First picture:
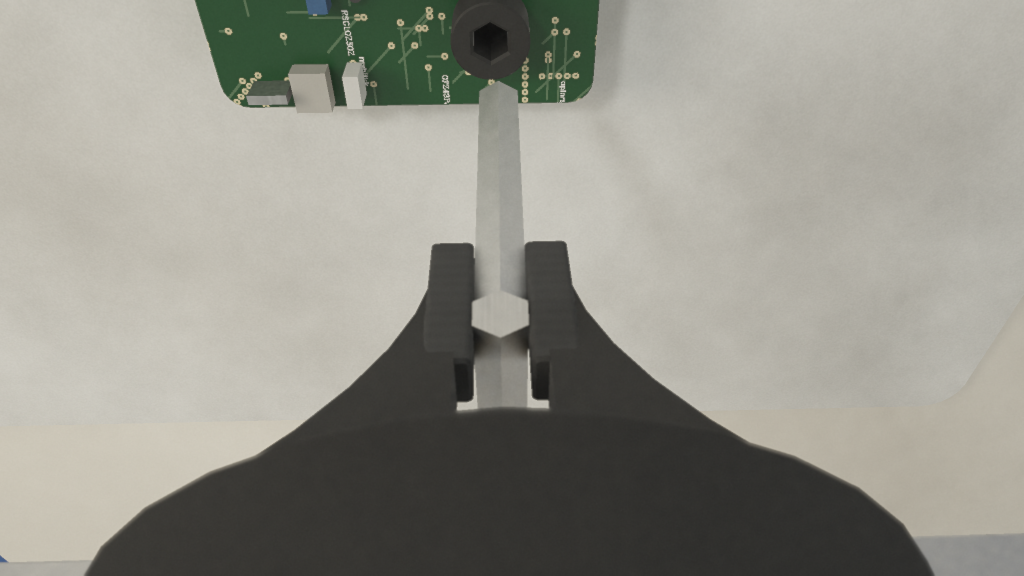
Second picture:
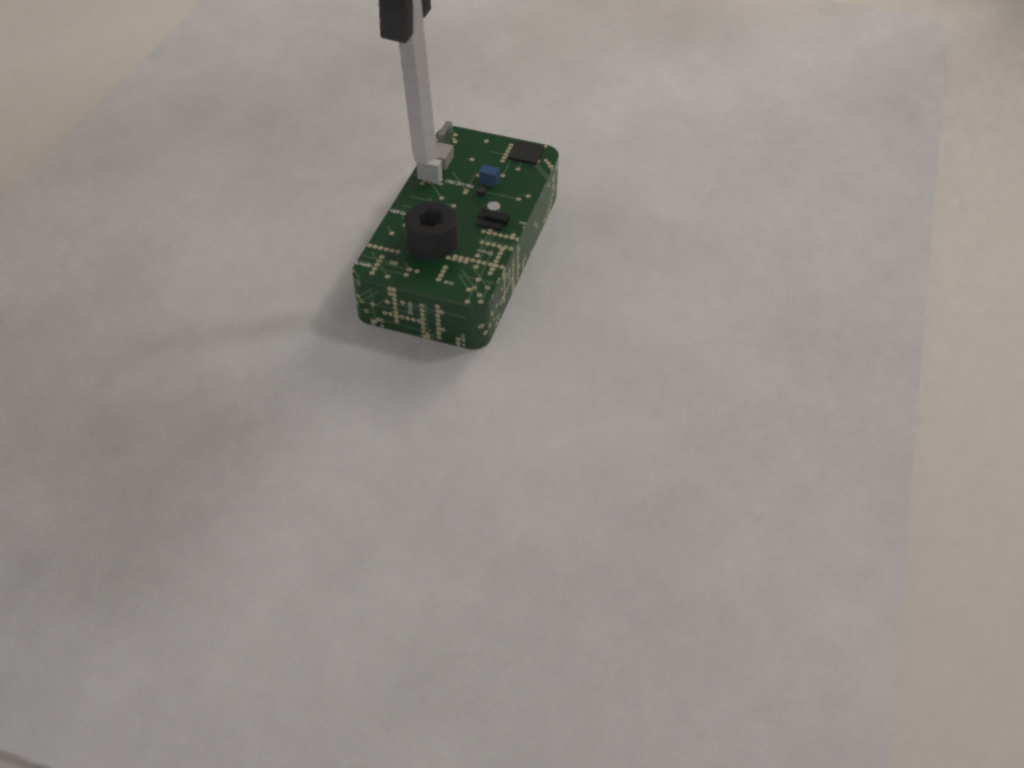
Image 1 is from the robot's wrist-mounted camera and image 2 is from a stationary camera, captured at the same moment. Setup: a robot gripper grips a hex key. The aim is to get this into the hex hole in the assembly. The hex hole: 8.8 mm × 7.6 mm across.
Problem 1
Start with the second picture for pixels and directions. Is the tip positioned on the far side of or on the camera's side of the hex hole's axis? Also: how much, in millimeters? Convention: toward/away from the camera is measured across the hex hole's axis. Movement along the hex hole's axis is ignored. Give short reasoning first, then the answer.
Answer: The second picture: tip at [425, 156], hex hole at [430, 217]
The first picture: tip at [498, 99], hex hole at [490, 43]
Let g be the gap along the axis, d the offset away from the second picture's camera, and s the offset to the right in the second picture
s ≈ -0.6 mm
In the second picture it looks 18.7 mm out along the axis: 0.77 g + 0.64 d = 18.7
In the first picture it looks 1.5 mm across the axis (right is positive): -0.91 d - 0.41 s = 1.5
Solving: g = 25.4 mm, d = -1.4 mm
Answer: 1.4 mm to the camera's side

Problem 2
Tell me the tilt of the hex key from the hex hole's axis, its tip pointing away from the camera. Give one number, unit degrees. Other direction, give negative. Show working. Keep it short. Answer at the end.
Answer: If it were straight, the hex key would be seen about 54° from end-on
It's seen about 55° from end-on
Its rear end leans 55 - 54 = 1° away from the camera, so its tip points towards the camera
Answer: -1
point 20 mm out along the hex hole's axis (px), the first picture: [490, 85]
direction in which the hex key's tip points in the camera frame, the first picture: [-0.02, -0.71, 0.70]
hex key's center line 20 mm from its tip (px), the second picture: [418, 100]
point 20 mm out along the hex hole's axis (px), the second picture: [427, 168]
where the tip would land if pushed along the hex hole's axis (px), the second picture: [428, 220]
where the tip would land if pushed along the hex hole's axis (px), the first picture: [497, 42]
